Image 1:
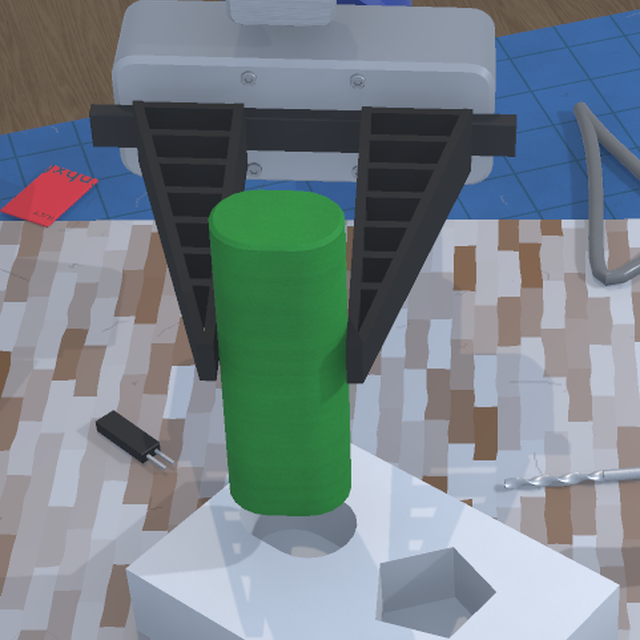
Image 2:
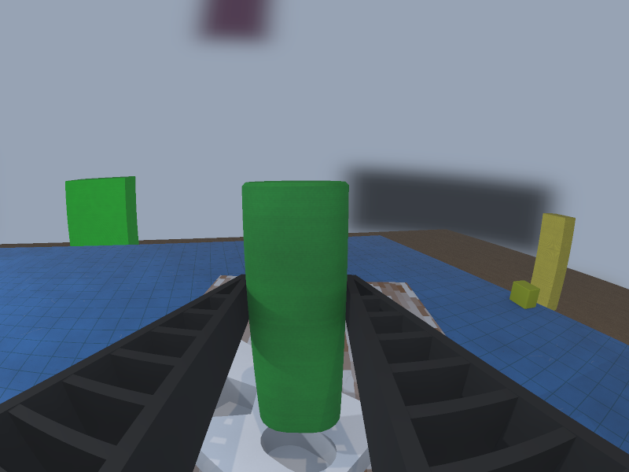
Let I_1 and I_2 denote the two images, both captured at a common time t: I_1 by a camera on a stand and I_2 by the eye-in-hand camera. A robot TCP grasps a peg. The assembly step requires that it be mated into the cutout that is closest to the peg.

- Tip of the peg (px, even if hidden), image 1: (290, 487)
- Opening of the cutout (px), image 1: (298, 517)
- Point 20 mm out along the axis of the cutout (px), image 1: (293, 471)
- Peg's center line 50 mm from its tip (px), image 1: (284, 363)
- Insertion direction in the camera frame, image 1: [0.00, 0.73, 0.69]
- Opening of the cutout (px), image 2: (298, 445)
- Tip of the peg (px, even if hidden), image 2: (300, 414)
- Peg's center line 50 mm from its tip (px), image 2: (297, 322)
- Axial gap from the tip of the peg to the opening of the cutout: 18 mm
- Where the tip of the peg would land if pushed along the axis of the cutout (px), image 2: (299, 437)
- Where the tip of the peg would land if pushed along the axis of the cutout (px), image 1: (294, 529)

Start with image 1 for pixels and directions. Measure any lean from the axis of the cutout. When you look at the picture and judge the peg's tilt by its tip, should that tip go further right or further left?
The tip should go further right.

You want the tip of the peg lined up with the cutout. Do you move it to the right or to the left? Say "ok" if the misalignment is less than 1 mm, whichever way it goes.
Right

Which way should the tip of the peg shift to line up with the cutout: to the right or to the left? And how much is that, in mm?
Right, 1 mm

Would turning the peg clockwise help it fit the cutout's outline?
Yes.

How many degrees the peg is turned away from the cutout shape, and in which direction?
37° counterclockwise

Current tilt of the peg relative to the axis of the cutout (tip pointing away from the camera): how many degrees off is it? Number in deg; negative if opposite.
1

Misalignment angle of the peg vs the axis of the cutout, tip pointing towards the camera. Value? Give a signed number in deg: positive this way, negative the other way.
-1

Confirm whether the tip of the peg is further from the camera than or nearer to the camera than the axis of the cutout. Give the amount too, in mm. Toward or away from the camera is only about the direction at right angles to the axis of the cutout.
Nearer, 5 mm

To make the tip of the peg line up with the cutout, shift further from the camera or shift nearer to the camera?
Further
